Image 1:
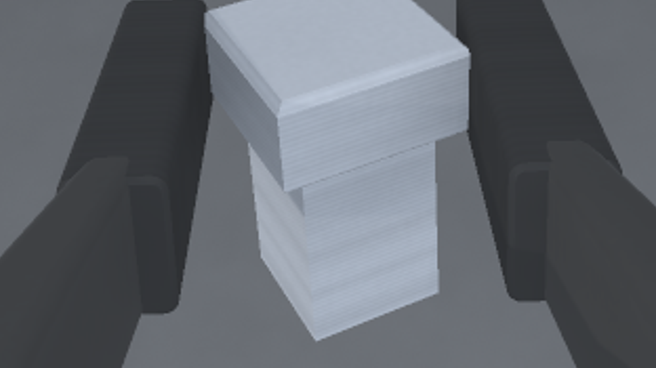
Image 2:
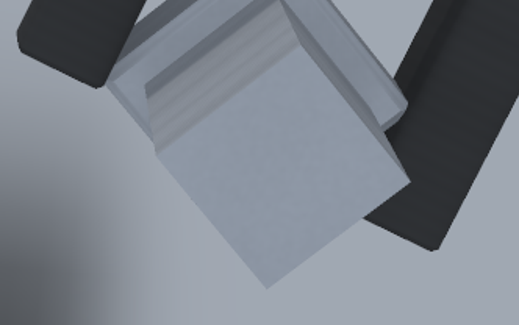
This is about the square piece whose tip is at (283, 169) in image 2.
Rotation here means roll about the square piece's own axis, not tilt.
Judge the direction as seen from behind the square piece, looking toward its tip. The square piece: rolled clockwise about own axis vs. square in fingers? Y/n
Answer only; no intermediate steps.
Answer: no

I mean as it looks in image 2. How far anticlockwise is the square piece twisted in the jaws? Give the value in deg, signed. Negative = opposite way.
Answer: -25

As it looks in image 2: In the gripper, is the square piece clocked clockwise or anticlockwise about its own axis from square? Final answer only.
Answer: clockwise
